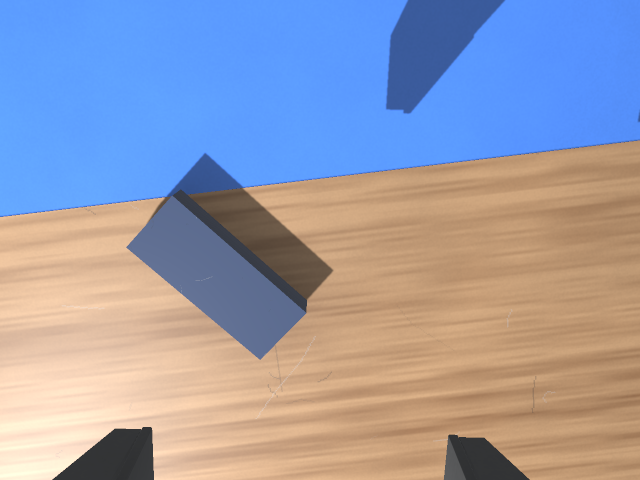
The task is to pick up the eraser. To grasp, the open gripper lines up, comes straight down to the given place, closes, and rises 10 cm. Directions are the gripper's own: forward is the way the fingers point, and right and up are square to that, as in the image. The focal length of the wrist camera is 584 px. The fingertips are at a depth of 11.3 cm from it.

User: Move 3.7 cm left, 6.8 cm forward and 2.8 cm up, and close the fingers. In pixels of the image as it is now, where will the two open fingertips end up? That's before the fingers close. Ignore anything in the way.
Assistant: (84, 236) and (276, 242)

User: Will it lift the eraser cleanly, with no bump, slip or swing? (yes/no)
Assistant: yes

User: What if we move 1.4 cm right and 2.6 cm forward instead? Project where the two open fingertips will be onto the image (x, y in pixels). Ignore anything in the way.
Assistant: (243, 399) and (480, 405)

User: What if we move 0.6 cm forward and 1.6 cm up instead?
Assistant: (159, 375) and (444, 382)
